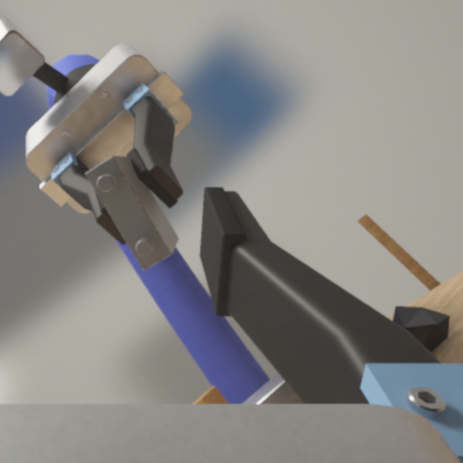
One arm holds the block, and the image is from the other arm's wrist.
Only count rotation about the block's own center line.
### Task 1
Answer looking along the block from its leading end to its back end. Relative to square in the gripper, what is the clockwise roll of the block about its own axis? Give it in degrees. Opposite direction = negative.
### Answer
11
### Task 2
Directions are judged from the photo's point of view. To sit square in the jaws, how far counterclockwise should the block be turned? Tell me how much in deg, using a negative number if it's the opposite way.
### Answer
11
